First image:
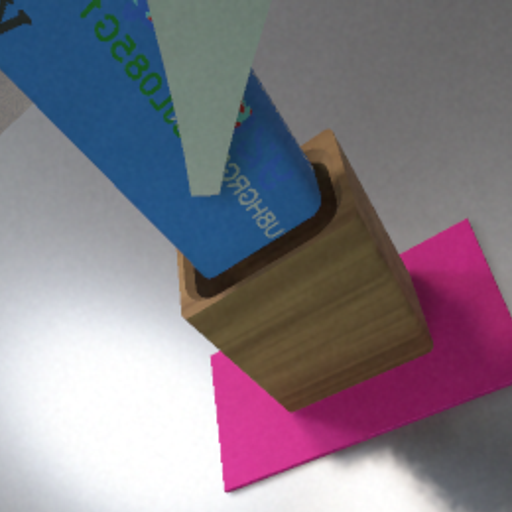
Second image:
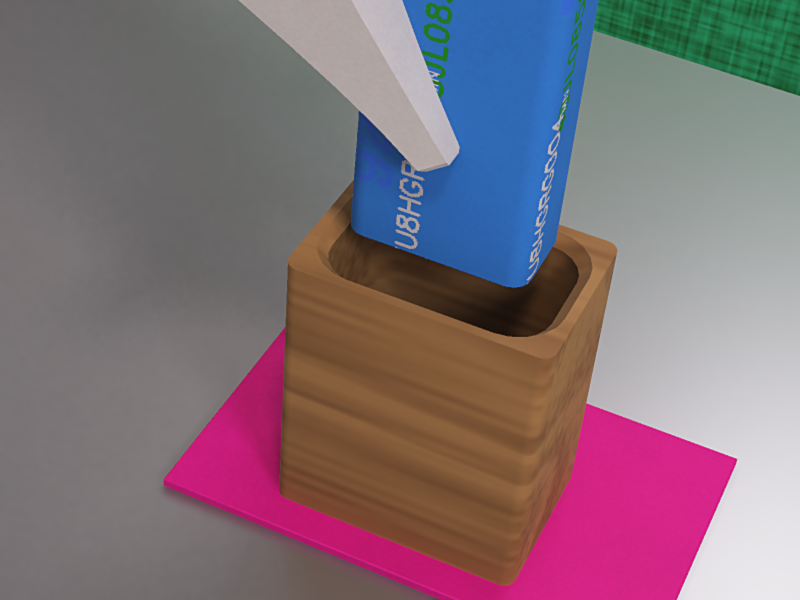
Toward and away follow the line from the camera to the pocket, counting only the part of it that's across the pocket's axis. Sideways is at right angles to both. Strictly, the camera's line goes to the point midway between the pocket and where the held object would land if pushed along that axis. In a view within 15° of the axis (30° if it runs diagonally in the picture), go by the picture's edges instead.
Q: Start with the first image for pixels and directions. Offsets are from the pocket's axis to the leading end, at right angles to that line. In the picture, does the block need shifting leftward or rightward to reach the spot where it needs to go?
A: It needs shifting leftward.

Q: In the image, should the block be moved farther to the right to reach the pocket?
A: No

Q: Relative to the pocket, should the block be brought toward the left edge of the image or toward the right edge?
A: It should be brought toward the left edge.

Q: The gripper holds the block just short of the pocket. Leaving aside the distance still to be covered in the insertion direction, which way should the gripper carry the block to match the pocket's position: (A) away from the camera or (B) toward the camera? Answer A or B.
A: A

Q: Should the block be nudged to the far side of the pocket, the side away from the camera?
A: Yes

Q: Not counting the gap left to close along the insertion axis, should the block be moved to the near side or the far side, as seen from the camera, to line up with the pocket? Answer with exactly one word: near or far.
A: far
